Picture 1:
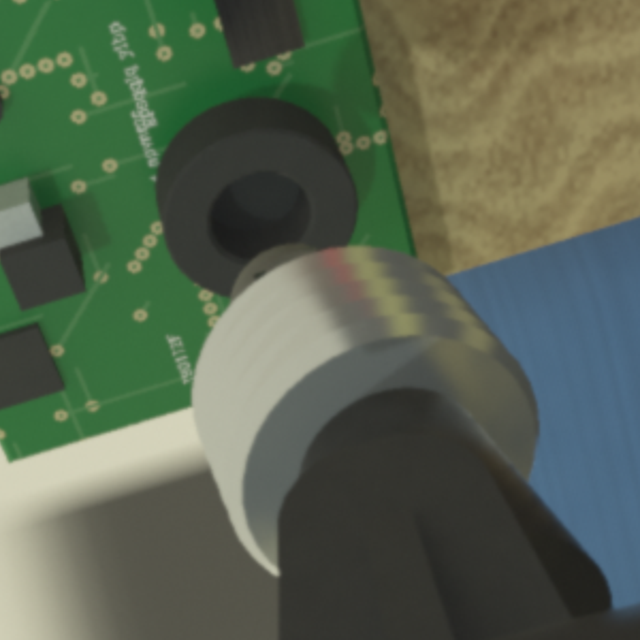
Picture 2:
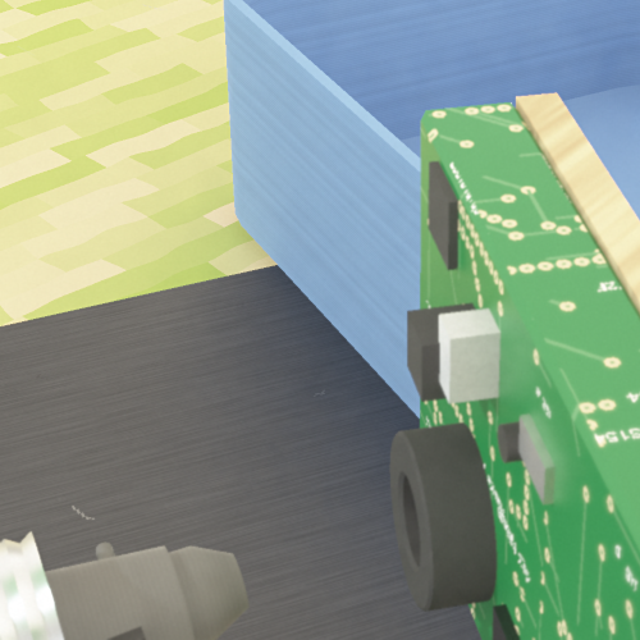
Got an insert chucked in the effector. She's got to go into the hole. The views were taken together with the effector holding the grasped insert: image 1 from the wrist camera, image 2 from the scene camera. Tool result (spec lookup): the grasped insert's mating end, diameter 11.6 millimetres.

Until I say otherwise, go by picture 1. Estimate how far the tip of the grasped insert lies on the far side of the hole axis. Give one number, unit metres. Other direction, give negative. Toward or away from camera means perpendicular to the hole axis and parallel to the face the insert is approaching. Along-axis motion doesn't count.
-0.0069
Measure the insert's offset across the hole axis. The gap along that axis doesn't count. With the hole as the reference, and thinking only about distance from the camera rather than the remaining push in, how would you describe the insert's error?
Closer to the camera than the target
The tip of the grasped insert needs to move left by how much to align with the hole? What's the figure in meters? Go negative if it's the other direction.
-0.0004
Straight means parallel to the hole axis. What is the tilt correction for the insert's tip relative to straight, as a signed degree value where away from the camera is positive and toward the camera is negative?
-6°
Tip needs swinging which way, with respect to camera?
Toward the camera.
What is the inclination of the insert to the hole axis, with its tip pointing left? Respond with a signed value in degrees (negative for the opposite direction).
6
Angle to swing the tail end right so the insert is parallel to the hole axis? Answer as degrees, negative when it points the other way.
-6
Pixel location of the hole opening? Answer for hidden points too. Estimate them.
(261,219)
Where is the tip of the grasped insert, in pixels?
(277,279)
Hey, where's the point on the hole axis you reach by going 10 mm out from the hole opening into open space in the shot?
(276,265)
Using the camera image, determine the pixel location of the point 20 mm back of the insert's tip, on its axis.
(333,374)
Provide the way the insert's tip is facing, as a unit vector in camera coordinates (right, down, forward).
[-0.22, -0.43, 0.87]
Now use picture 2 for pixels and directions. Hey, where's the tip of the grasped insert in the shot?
(240,580)
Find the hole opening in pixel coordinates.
(408,521)
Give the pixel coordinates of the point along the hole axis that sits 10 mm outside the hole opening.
(331,533)
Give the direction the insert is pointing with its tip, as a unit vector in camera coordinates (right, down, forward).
[0.92, -0.27, 0.29]
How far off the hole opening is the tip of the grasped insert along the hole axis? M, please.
0.0225 m
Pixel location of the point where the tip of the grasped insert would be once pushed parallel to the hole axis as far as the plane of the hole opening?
(421,552)
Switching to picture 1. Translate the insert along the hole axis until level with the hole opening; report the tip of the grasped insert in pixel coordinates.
(242,171)
